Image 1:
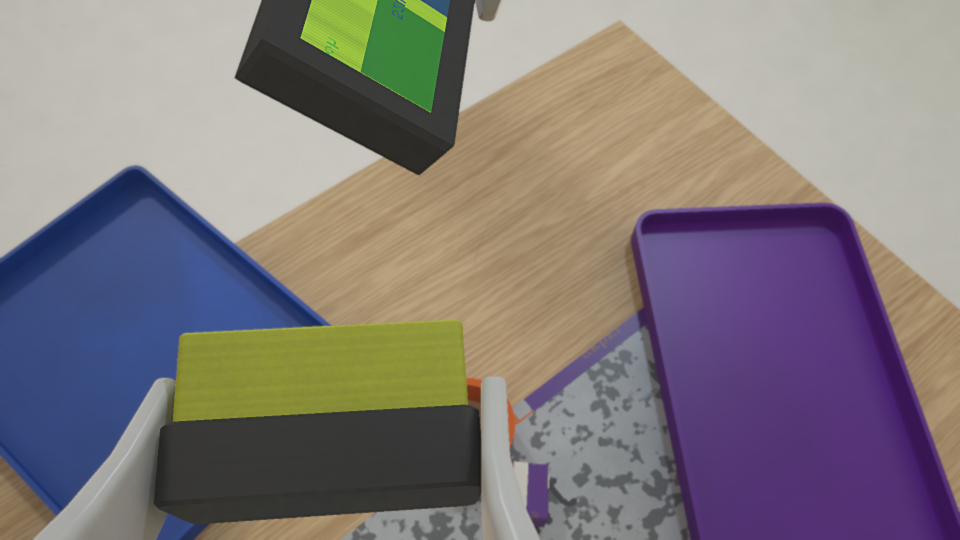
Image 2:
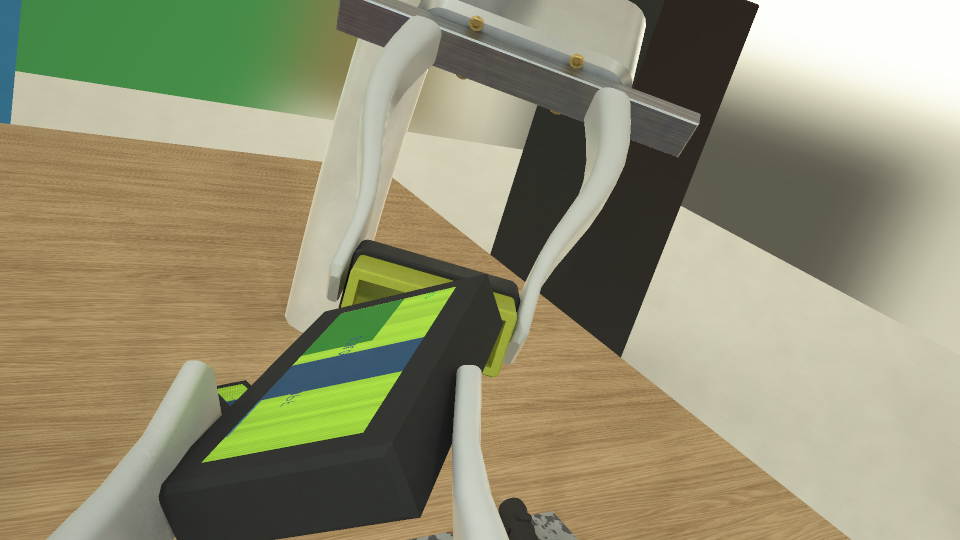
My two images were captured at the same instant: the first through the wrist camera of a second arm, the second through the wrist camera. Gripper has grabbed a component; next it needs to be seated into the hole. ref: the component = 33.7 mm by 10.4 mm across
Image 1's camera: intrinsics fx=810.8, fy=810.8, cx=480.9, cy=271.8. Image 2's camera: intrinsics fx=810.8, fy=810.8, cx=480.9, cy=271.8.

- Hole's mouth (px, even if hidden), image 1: (329, 344)
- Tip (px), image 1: (346, 118)
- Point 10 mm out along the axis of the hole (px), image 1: (329, 284)
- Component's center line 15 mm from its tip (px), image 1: (362, 50)
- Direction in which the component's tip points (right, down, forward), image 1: [-0.09, 0.84, -0.53]
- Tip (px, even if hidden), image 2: (413, 315)
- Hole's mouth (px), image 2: (425, 324)
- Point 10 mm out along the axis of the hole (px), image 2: (423, 338)
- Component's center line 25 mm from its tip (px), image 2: (372, 373)
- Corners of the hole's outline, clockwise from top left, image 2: (358, 279), (506, 321), (490, 367), (345, 327)
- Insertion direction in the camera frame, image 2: [-0.01, -0.26, 0.97]
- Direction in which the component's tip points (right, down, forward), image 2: [0.19, -0.33, 0.93]
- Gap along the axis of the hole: 33 mm
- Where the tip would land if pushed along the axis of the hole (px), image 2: (423, 271)
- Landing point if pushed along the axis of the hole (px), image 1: (348, 314)
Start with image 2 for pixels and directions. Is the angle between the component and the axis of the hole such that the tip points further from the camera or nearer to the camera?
Nearer
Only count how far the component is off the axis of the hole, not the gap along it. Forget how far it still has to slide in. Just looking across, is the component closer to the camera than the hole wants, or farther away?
closer
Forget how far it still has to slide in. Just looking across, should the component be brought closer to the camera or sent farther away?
farther away
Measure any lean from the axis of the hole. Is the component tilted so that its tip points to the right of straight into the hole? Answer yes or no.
yes
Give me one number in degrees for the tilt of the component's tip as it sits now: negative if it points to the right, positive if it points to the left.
-11°
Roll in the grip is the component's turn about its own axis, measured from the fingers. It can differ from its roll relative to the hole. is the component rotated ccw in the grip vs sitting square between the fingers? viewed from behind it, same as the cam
yes
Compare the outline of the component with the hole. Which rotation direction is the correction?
Clockwise
